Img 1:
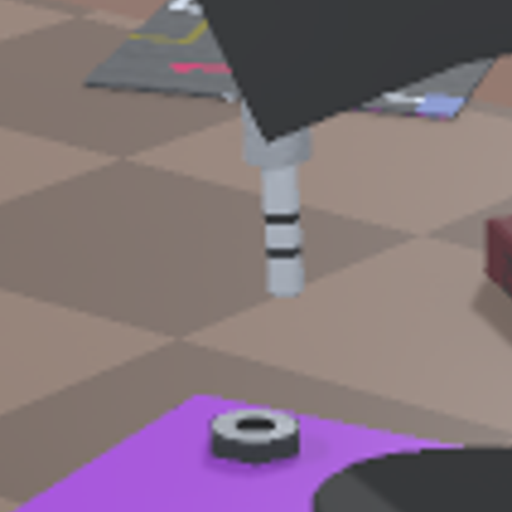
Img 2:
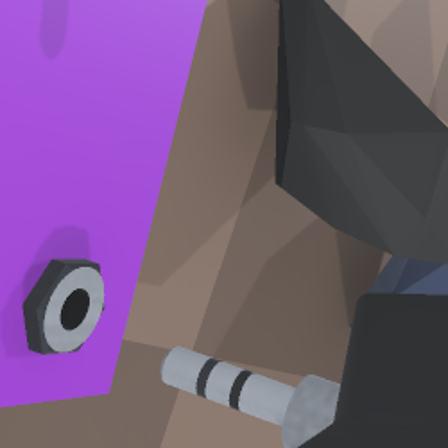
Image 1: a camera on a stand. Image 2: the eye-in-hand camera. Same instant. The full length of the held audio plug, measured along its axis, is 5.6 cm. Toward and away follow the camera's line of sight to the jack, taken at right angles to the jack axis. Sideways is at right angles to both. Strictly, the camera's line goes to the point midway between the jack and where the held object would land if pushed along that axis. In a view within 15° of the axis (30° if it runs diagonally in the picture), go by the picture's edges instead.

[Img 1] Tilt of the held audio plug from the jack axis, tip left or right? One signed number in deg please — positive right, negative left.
4.6
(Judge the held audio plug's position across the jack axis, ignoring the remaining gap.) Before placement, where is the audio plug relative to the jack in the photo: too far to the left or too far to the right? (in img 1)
It's too far to the right.
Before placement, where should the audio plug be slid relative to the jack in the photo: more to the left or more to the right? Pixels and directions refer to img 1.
It should be slid more to the left.
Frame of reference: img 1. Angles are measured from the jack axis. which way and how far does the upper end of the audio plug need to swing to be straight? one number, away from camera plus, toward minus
-5.1°
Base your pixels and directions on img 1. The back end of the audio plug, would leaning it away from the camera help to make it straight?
No
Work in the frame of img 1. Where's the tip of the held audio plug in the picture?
(287, 295)
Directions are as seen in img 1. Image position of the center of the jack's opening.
(254, 425)
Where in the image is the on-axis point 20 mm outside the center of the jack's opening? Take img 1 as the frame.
(258, 237)
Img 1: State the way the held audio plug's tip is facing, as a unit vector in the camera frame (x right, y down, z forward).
[0.02, 0.98, 0.21]
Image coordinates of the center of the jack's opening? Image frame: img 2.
(74, 309)
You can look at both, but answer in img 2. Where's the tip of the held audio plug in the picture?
(167, 363)
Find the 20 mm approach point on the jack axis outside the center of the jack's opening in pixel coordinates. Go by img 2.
(239, 364)
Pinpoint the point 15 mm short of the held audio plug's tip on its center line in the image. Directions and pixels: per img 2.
(309, 414)
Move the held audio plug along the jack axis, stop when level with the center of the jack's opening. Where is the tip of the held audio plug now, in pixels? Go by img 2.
(53, 323)
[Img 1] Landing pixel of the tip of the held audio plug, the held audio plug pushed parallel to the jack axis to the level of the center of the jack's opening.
(284, 425)
